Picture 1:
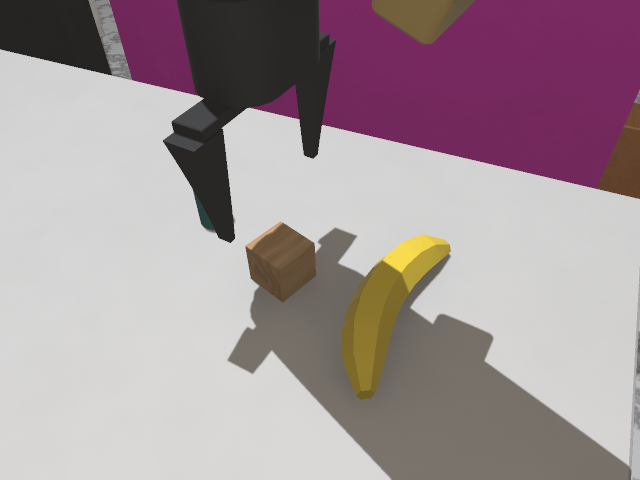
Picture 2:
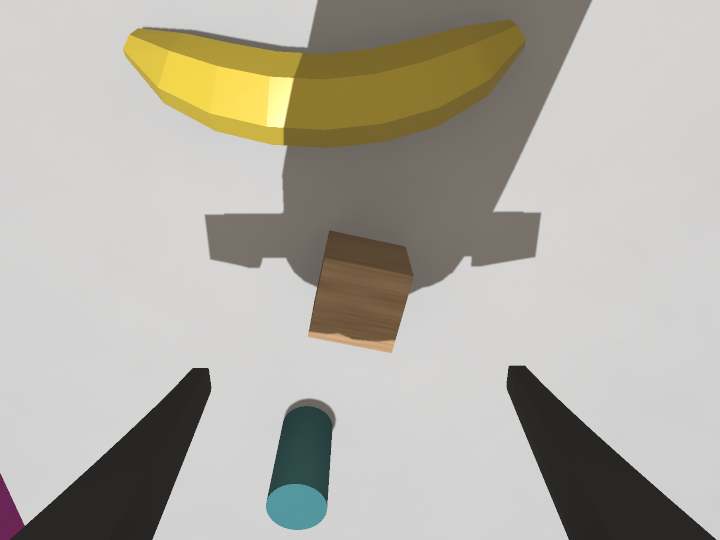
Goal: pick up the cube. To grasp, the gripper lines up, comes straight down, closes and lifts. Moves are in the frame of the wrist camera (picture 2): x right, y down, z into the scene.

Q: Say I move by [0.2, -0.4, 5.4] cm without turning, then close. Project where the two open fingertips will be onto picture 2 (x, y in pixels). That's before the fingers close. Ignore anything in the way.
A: [258, 337] and [472, 335]

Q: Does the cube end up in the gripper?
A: No

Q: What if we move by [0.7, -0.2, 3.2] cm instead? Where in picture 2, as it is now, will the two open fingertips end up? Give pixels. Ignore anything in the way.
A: [258, 350] and [499, 349]

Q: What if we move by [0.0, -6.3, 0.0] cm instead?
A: [210, 150] and [507, 148]

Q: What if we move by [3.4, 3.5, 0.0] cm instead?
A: [334, 506] and [631, 504]

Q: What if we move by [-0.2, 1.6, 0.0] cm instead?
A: [204, 436] and [501, 434]

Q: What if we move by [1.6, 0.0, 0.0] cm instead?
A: [268, 378] and [565, 375]

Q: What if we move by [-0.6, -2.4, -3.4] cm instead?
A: [132, 297] and [524, 294]
